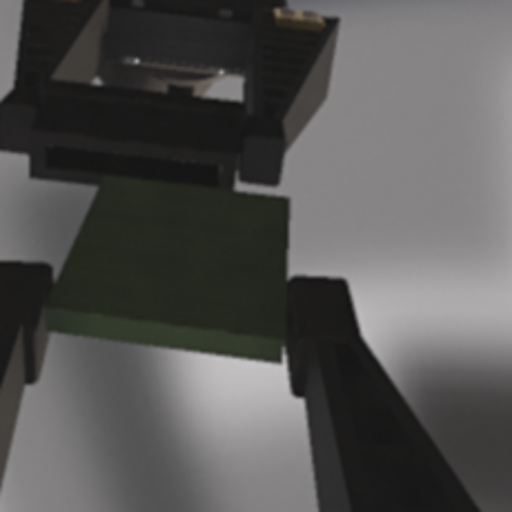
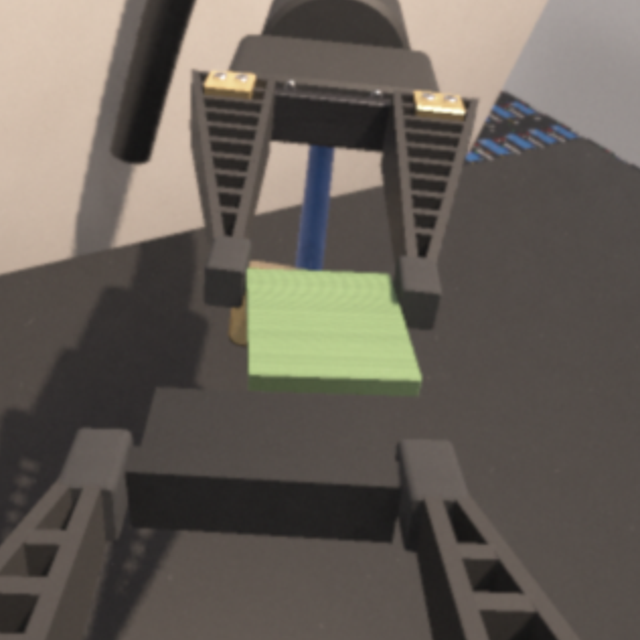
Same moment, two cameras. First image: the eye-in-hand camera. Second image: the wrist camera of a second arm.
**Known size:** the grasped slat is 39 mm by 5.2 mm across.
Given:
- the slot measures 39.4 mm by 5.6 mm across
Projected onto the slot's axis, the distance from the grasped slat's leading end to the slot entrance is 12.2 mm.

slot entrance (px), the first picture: [132, 167]
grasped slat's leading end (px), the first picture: [195, 196]
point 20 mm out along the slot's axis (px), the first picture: [121, 217]
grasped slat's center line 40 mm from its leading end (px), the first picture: [164, 325]
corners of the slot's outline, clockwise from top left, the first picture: [45, 145], [221, 166], [218, 188], [44, 167]
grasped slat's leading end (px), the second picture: [334, 385]
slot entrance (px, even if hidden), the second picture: [268, 414]
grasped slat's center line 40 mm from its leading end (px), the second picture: [318, 284]
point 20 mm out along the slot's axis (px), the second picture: [272, 352]
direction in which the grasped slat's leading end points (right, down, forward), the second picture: [0.03, 0.55, -0.84]
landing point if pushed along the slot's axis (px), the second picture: [336, 425]
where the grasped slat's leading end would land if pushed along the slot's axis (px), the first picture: [197, 166]

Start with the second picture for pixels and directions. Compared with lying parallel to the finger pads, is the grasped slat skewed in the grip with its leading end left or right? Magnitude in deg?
right, 7 degrees

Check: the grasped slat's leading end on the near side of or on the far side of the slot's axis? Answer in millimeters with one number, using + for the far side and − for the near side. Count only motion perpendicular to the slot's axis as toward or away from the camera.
2.6

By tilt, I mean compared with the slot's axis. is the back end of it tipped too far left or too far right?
left

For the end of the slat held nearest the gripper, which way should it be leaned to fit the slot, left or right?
right

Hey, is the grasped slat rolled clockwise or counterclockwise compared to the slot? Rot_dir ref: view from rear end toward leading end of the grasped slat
counterclockwise

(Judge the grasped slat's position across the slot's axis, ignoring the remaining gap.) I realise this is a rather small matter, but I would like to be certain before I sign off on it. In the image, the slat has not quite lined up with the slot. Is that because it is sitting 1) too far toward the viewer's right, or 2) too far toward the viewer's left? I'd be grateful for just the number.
1

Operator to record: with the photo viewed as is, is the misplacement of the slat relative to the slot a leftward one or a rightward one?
Rightward

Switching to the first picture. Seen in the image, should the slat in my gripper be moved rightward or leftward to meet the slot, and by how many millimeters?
Leftward, 14.3 mm

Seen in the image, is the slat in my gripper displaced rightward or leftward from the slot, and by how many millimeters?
Rightward, 14.3 mm
